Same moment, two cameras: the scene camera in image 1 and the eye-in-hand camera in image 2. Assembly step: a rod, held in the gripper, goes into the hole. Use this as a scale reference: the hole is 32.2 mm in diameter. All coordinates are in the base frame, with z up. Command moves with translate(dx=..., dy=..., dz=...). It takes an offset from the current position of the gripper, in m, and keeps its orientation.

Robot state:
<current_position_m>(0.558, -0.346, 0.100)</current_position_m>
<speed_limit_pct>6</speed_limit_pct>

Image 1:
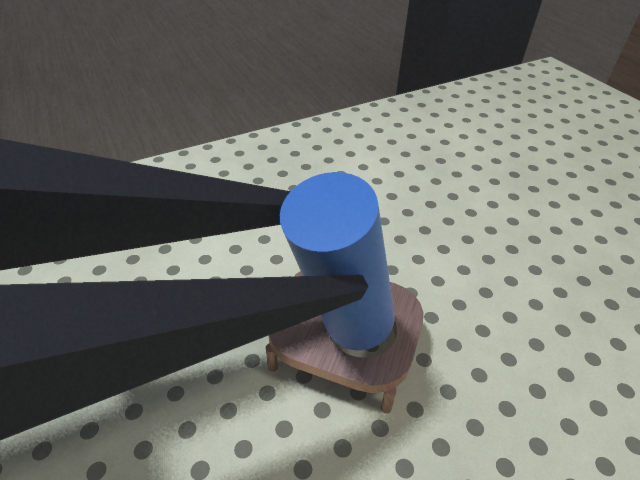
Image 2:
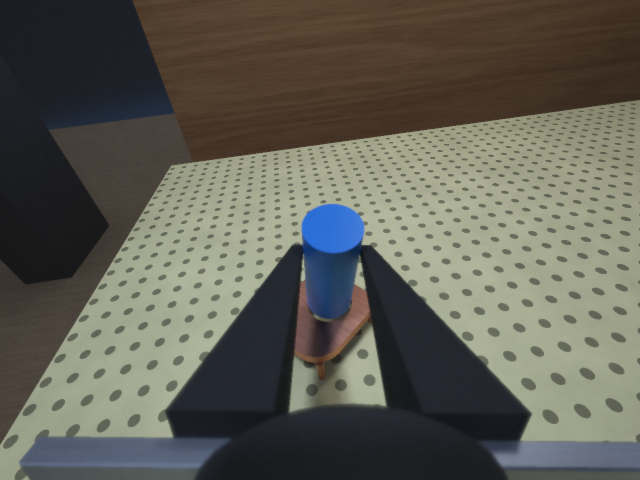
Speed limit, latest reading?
6%
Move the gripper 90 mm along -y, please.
translate(dx=0.000, dy=-0.090, dz=0.000)
